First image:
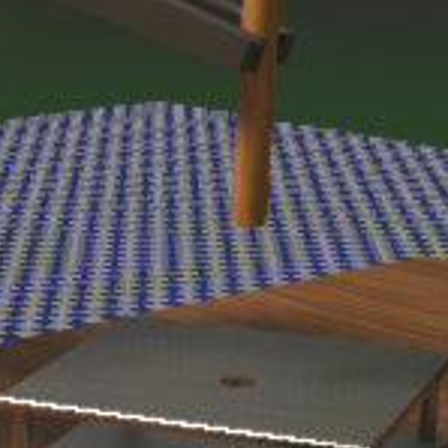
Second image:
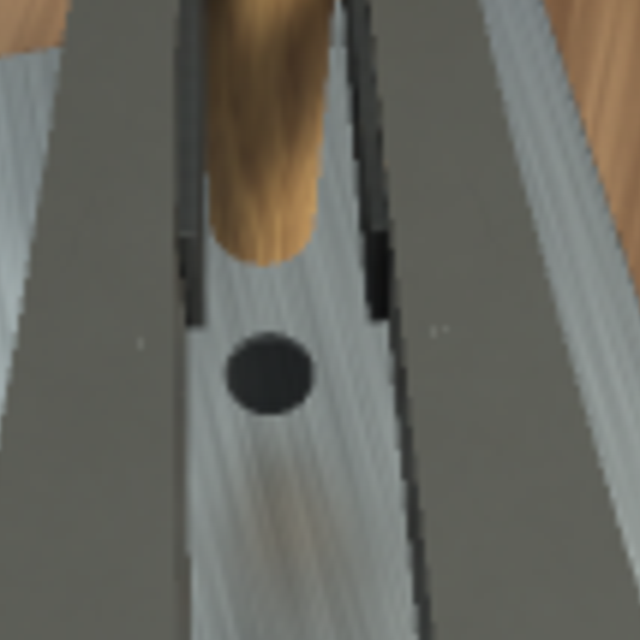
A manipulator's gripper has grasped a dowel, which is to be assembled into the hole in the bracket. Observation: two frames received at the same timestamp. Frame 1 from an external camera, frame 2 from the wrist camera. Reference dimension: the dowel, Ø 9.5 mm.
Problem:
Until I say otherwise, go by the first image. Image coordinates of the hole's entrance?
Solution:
(237, 382)

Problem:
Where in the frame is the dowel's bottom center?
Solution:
(248, 223)

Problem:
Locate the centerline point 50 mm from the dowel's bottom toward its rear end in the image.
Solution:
(259, 35)

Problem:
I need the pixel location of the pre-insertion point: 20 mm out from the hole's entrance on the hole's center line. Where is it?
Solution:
(241, 310)

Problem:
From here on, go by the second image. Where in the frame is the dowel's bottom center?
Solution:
(262, 217)

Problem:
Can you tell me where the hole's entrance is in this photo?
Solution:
(269, 373)

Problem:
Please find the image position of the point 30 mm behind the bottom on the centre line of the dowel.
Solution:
(267, 55)

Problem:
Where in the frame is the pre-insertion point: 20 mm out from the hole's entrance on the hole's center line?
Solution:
(266, 313)

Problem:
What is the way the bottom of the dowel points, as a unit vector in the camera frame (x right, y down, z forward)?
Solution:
[-0.11, 0.57, 0.81]

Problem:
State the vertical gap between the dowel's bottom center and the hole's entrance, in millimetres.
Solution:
44.0 mm

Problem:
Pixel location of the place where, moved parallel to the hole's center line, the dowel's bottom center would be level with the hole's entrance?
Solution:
(269, 368)

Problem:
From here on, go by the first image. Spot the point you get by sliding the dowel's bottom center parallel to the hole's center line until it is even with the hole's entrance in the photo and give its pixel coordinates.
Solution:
(240, 382)

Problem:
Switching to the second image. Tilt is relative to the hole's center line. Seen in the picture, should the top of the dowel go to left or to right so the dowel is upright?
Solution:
left

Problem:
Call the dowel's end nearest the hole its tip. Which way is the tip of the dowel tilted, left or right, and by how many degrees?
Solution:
Left, 2 degrees

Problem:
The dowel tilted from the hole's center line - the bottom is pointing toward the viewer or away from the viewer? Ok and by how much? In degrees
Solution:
toward, 2°
